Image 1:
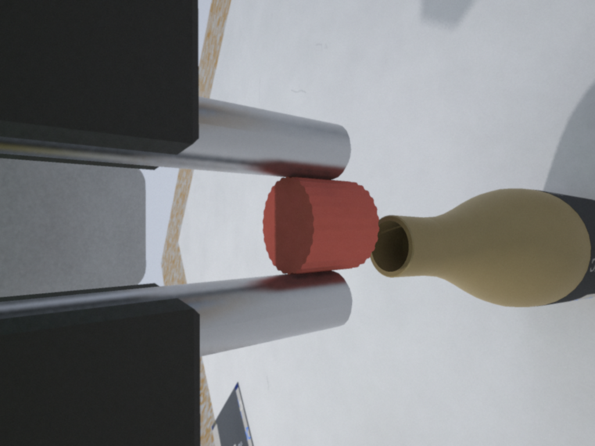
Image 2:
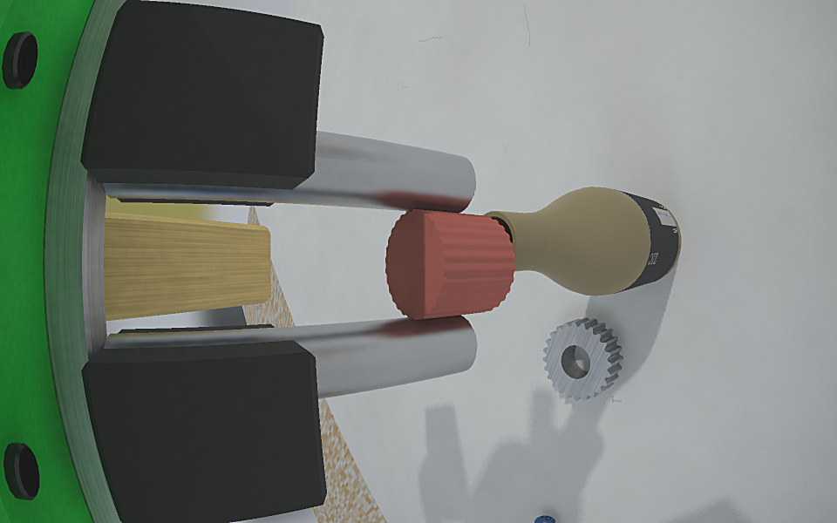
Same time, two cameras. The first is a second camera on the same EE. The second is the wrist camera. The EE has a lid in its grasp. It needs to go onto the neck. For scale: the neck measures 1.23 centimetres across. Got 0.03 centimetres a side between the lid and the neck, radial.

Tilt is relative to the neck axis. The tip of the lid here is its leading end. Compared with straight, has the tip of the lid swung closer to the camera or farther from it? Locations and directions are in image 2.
closer

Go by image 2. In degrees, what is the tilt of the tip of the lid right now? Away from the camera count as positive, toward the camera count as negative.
-3°

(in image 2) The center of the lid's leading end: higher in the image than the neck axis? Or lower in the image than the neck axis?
Lower

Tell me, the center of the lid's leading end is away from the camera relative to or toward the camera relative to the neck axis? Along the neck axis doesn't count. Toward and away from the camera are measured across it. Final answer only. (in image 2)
Toward

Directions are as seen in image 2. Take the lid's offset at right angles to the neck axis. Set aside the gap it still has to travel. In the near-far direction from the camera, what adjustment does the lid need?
Move it farther from the camera.

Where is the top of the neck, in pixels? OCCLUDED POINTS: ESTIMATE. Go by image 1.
(388, 246)

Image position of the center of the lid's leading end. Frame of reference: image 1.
(347, 225)

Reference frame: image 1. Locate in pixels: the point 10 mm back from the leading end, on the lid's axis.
(304, 225)

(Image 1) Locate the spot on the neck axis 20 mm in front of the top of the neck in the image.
(302, 245)

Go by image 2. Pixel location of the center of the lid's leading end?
(479, 263)

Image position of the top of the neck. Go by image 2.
(493, 242)

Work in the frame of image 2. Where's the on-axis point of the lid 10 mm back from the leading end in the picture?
(433, 264)

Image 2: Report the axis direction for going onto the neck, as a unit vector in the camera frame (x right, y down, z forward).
[0.81, -0.04, 0.59]

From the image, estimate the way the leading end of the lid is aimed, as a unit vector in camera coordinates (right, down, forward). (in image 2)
[0.84, 0.00, 0.55]

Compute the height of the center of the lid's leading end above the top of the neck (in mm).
7.7 mm

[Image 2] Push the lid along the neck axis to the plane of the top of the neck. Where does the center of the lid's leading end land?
(507, 261)

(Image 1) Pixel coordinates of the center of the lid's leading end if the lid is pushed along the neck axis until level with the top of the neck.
(376, 226)

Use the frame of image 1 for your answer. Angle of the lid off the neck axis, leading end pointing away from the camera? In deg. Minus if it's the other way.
3

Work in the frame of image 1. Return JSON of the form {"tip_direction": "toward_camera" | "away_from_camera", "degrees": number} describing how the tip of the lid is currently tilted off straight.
{"tip_direction": "away_from_camera", "degrees": 3}

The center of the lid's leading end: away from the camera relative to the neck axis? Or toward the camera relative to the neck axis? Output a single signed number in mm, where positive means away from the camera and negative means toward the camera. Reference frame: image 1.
3.6

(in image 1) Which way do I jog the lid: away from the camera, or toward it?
toward
